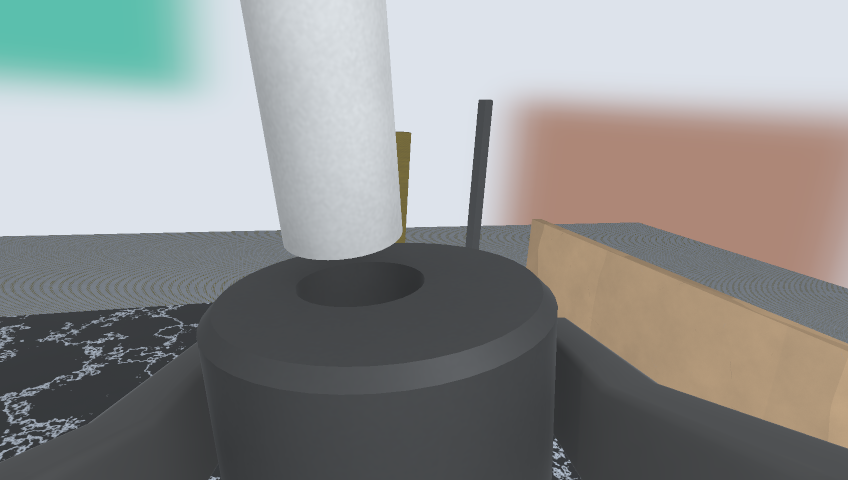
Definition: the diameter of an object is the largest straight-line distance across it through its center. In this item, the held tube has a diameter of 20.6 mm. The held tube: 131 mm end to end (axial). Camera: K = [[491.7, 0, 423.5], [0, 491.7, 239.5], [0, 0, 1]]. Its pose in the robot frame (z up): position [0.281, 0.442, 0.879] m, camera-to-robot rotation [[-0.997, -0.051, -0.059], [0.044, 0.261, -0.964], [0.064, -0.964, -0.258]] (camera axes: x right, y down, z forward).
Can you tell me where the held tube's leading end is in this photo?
[343, 234]

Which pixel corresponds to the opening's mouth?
[360, 281]

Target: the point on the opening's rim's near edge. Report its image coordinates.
[363, 306]

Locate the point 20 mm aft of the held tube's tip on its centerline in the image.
[329, 118]

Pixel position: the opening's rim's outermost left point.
[295, 287]

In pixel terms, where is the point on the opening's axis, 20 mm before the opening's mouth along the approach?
[351, 159]

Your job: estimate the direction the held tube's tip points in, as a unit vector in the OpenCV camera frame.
[0.05, 0.92, 0.40]

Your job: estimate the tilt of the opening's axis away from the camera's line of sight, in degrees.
70°

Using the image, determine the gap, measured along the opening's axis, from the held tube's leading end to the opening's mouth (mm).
6 mm

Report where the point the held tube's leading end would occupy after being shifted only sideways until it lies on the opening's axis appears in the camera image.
[357, 243]

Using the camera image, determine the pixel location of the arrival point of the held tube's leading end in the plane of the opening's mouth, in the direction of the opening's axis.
[346, 269]

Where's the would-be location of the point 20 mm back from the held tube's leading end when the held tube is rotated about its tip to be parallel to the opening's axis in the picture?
[333, 116]

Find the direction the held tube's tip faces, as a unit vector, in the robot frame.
[-0.12, -0.14, -0.98]

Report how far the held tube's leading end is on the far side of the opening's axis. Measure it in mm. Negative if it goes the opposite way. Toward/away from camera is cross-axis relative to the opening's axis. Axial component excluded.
7

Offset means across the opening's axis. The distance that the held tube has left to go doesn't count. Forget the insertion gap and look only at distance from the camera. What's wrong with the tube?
Too far from the camera.

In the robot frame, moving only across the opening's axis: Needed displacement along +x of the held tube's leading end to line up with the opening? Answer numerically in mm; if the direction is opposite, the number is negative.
-3

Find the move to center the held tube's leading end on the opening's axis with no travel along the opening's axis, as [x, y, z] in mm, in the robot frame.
[-3.0, 6.6, 0.3]

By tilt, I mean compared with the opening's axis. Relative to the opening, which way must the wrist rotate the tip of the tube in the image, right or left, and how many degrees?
Left, 2 degrees

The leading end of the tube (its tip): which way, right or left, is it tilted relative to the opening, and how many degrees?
Right, 2°

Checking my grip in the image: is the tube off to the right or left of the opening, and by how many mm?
Left, 2 mm

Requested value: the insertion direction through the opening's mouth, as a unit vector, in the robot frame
[-0.10, 0.00, -0.99]

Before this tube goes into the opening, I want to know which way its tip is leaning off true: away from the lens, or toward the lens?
Away from the lens
